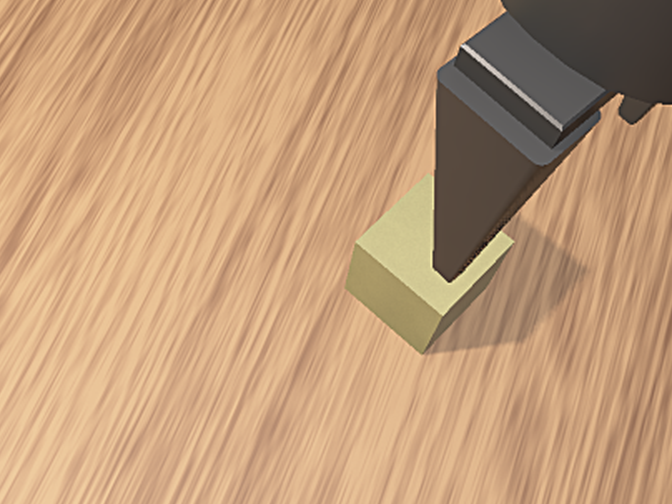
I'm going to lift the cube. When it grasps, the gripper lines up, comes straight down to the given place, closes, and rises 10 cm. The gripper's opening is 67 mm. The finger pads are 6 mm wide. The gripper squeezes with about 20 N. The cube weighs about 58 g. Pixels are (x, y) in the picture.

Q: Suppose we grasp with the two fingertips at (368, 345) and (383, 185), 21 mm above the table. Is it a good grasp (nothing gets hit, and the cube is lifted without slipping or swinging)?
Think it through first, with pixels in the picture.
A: Way in: clear.
The fingers overlap it by 19 mm from their tips.
They meet a corner or a slope.
That's too steep for friction to hold.
Answer: No.
